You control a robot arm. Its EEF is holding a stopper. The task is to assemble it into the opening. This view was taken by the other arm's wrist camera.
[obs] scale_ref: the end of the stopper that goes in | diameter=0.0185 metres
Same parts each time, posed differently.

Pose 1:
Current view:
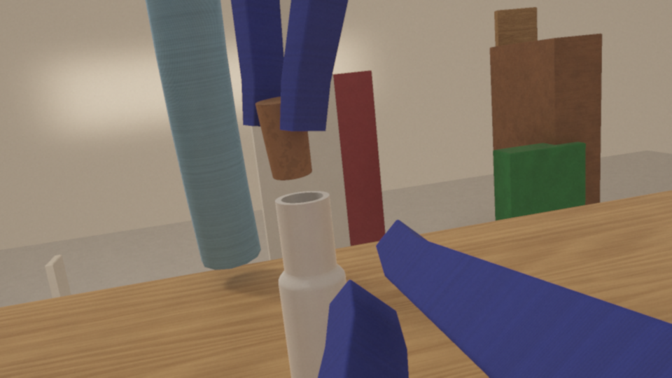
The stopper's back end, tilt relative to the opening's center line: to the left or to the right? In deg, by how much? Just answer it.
3 degrees left
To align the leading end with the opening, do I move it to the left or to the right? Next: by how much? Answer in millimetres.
3.0 mm right
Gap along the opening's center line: 12.5 mm

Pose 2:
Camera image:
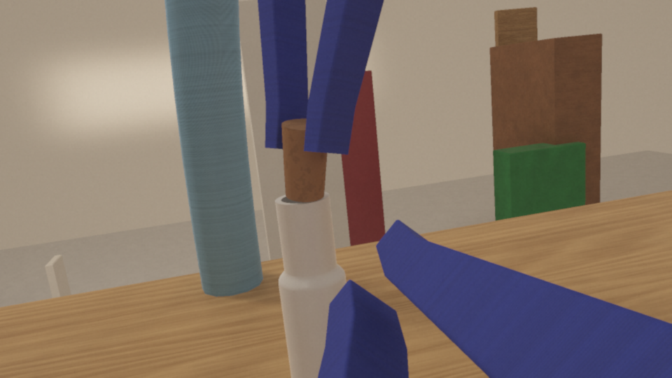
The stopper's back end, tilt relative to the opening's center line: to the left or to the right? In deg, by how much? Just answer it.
7 degrees right
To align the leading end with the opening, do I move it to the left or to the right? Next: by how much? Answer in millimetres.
1.3 mm left
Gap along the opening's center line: 1.8 mm

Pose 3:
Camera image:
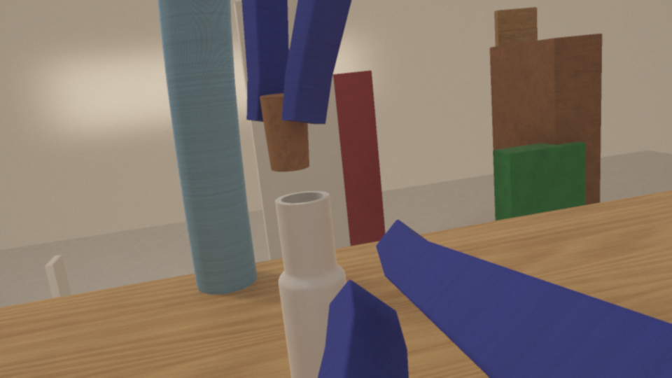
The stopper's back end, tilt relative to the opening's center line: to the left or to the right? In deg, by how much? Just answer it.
1 degree right
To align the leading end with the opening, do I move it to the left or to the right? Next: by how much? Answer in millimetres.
3.7 mm right
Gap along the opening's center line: 14.0 mm

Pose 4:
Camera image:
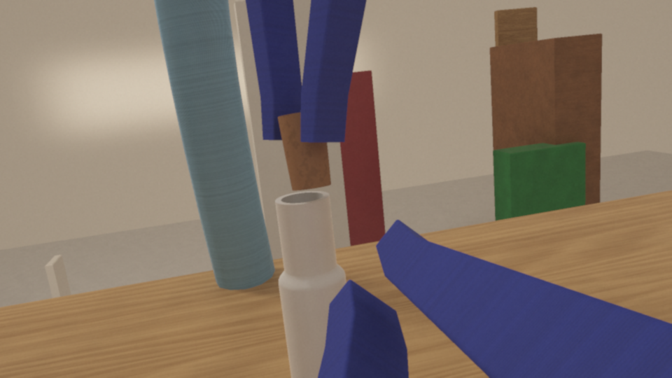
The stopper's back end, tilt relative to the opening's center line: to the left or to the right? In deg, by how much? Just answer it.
2 degrees left
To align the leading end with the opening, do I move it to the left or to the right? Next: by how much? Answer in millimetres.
4.6 mm left
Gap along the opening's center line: 5.5 mm

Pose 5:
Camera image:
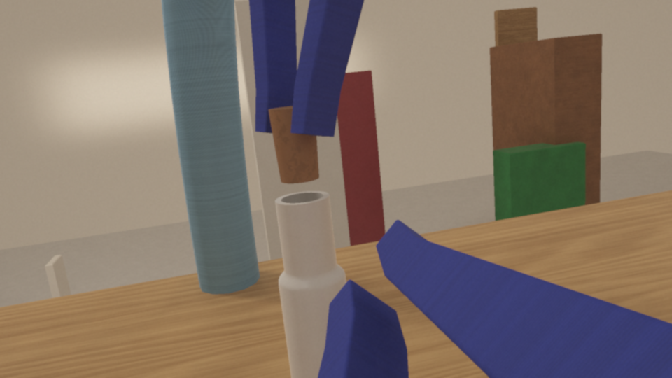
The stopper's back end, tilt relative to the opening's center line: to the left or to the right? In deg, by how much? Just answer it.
0 degrees
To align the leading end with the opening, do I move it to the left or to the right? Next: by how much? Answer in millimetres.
0.0 mm
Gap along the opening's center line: 8.4 mm

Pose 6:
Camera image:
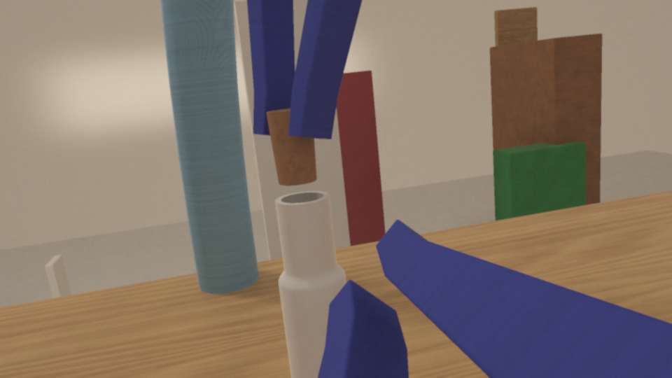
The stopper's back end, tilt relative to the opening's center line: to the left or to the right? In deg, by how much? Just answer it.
0 degrees
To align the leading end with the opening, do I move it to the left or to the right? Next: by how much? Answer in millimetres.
1.1 mm right
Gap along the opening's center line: 7.3 mm

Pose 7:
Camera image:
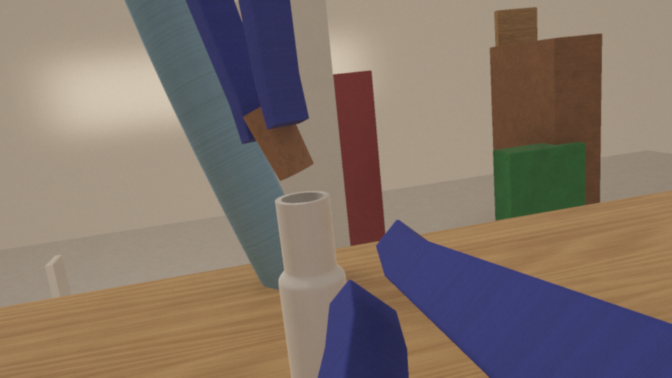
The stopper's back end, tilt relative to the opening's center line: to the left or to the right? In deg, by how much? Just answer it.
20 degrees left
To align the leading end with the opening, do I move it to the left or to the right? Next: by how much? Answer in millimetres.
1.0 mm right
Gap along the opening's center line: 11.5 mm

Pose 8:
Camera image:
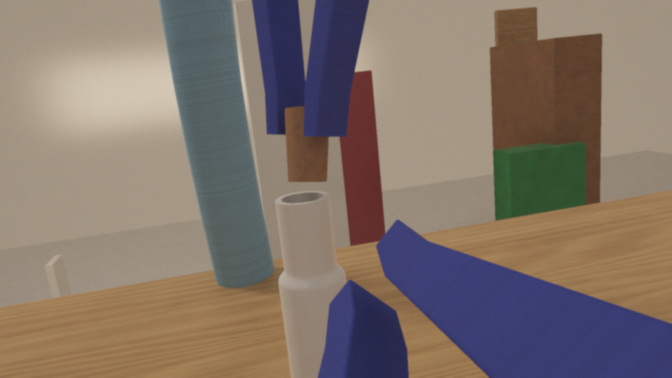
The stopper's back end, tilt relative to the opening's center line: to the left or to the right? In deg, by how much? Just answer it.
6 degrees right
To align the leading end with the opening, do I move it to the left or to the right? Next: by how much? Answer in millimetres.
3.1 mm left
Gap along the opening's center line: 7.2 mm
